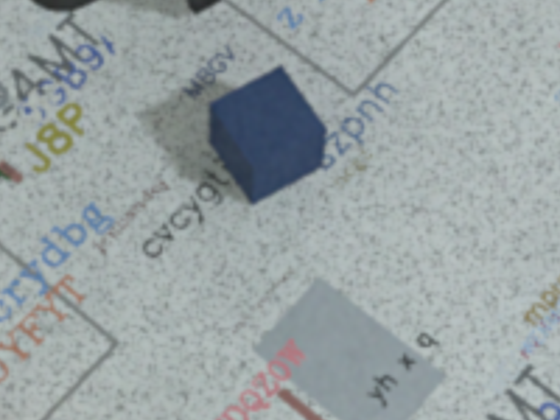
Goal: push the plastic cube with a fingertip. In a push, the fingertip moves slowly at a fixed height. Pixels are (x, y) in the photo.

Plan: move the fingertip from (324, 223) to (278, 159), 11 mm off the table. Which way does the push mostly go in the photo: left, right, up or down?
up

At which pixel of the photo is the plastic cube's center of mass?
(266, 135)

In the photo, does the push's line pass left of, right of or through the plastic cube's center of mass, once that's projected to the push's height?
Through it

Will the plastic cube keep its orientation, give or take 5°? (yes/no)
yes
